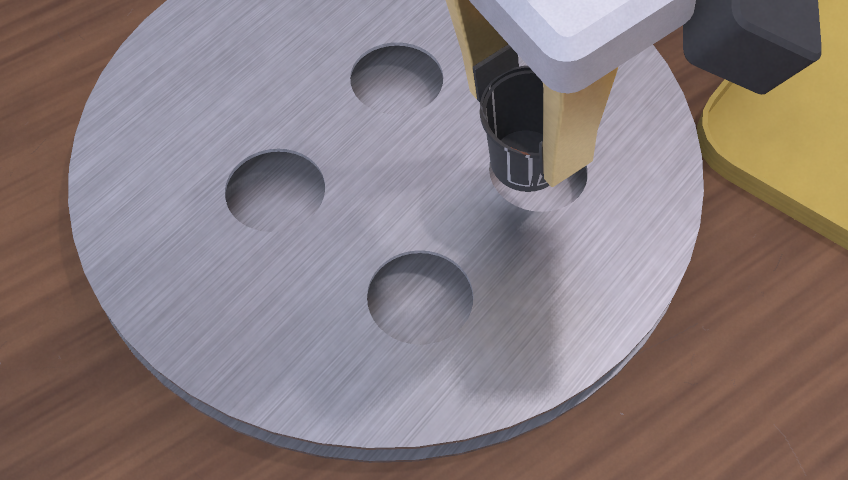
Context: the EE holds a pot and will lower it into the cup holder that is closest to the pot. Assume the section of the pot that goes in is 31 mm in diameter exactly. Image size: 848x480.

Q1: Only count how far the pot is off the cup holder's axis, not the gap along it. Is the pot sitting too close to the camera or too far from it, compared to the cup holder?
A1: Too close
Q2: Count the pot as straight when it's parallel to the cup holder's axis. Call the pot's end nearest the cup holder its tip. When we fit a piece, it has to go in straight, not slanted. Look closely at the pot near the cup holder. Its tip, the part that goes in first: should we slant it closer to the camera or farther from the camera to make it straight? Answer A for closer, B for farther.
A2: A
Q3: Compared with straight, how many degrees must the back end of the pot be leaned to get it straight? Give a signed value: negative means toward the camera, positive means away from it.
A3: +4°
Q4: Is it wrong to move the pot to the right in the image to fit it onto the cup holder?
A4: No
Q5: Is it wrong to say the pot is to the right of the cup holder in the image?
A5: Yes
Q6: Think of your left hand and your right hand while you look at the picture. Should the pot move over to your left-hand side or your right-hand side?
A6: It should move over to the right-hand side.
